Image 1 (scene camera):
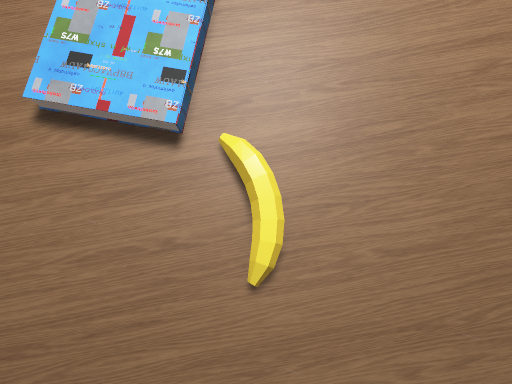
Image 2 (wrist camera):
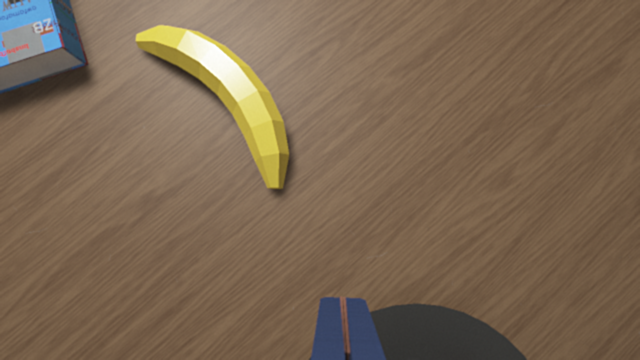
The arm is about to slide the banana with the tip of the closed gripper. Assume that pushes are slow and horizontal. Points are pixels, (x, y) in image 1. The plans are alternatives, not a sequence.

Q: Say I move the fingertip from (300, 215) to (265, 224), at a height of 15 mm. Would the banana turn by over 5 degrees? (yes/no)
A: yes

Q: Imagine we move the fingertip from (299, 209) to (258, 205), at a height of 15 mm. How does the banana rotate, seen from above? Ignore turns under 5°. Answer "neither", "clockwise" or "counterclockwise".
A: clockwise

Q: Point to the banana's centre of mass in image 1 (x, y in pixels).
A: (258, 201)

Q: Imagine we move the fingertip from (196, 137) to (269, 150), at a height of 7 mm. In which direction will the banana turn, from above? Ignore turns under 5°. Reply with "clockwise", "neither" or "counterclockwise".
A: clockwise

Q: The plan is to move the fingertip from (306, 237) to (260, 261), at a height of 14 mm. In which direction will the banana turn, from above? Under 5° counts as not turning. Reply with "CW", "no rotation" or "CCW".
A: CW
